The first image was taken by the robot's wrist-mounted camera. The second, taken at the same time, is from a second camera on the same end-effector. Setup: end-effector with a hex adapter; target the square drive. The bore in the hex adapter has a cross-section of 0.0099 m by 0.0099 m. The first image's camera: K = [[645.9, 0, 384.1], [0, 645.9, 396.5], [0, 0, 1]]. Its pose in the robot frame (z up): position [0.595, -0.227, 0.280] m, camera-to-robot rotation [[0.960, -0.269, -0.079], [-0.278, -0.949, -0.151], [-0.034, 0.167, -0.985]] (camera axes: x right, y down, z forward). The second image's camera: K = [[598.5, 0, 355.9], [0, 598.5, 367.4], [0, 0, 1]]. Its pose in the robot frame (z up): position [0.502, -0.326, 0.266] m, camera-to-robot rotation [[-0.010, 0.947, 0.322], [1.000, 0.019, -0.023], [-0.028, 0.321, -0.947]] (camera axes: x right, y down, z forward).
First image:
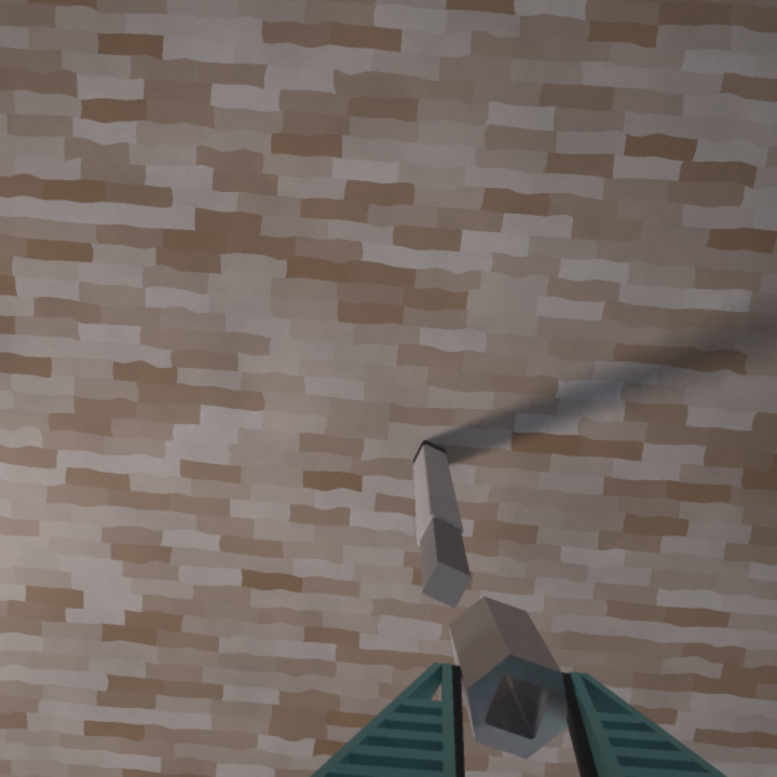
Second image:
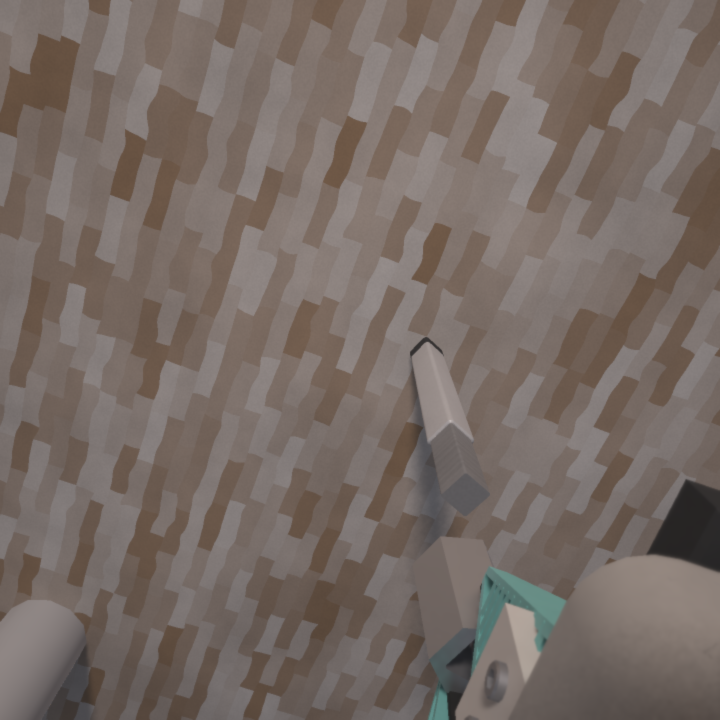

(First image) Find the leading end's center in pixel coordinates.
[490, 638]
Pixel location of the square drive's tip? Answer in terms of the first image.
[446, 585]
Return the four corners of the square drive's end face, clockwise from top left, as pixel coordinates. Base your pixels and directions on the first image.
[438, 561], [472, 577], [455, 608], [421, 592]
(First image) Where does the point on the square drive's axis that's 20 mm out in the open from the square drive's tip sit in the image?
[452, 626]
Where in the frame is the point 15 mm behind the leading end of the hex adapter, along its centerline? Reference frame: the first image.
[504, 673]
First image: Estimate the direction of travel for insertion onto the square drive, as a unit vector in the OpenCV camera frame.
[0.03, -0.17, 0.99]
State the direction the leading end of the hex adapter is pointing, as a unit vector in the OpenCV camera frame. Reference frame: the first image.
[-0.02, -0.09, 1.00]
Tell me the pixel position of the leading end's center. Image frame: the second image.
[454, 566]
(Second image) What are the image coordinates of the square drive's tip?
[465, 495]
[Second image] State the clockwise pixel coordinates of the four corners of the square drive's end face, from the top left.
[440, 495], [465, 472], [491, 494], [465, 517]
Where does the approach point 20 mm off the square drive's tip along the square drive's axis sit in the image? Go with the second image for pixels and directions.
[478, 540]
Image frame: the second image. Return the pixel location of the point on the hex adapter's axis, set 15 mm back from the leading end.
[467, 616]
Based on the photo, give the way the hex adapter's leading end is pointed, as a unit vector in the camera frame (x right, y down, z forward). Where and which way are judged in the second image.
[-0.03, -0.40, 0.92]
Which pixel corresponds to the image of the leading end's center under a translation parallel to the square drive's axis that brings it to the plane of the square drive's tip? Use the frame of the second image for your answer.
[444, 518]
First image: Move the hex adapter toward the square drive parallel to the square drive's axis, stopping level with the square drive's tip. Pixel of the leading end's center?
[480, 596]
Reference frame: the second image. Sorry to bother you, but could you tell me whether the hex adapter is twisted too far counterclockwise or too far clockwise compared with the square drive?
Counterclockwise
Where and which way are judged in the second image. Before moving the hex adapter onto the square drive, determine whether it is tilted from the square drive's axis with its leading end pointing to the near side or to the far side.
Near side
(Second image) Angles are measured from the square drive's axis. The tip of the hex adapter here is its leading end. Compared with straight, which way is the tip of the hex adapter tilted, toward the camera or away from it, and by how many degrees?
Toward the camera, 5.3°
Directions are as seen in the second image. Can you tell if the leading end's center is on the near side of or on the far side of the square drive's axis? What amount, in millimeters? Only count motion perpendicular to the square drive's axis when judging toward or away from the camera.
Far side, 5.8 mm
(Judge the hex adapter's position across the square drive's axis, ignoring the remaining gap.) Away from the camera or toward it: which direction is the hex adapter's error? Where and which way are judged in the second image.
Away from the camera.
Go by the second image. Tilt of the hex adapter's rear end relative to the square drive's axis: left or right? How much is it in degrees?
Right, 2.2°
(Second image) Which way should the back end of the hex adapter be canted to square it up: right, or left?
It should be canted left.
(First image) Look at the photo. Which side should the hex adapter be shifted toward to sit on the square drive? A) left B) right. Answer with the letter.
A
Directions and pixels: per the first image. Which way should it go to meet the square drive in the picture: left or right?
Left
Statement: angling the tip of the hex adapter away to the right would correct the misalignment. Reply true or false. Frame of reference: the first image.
true
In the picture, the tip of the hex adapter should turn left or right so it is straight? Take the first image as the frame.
right
